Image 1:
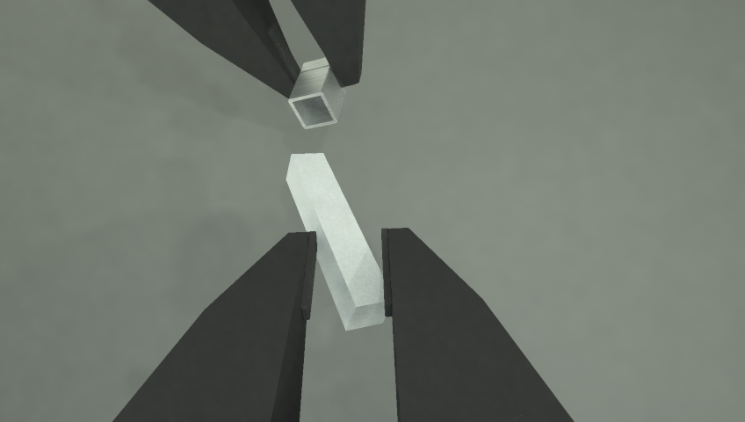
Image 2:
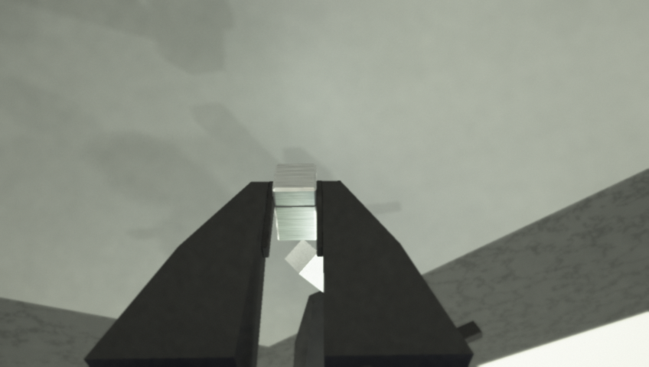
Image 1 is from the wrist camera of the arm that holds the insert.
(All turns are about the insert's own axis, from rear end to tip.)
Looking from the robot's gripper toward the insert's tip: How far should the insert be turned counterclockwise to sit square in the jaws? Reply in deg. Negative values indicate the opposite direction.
19
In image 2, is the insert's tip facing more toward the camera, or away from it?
Toward
